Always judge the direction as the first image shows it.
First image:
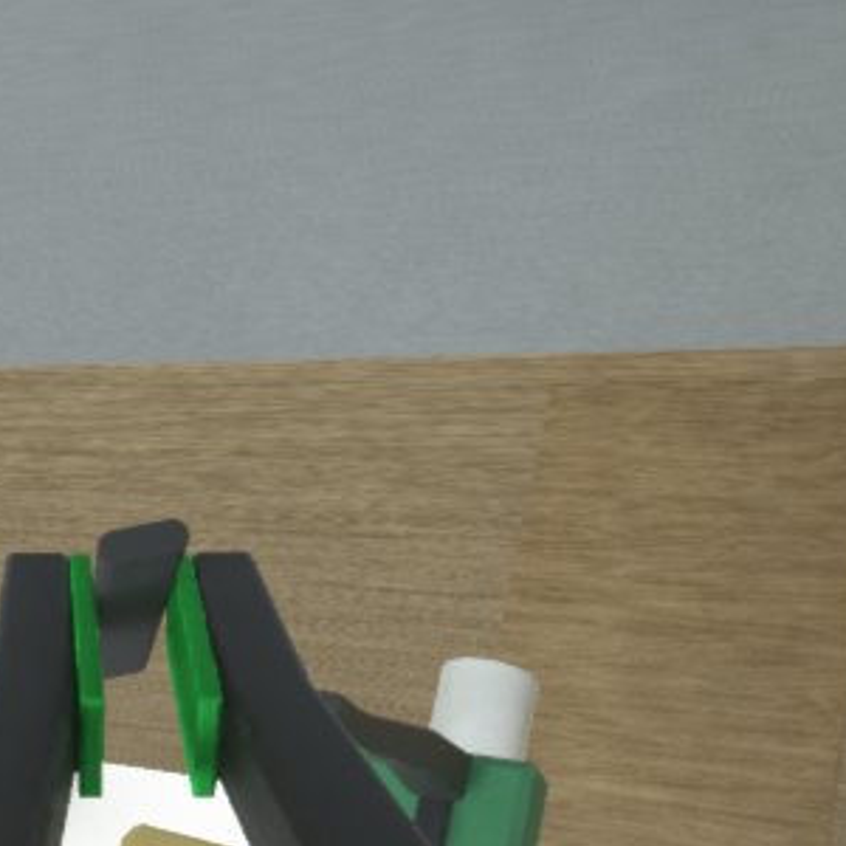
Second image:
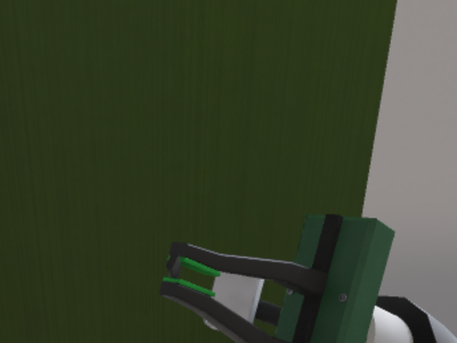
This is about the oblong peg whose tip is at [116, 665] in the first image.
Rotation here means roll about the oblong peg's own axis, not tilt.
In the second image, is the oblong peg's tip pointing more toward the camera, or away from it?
Toward
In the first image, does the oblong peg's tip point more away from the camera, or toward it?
Away
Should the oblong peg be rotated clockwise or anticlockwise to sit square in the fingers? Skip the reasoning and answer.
Clockwise
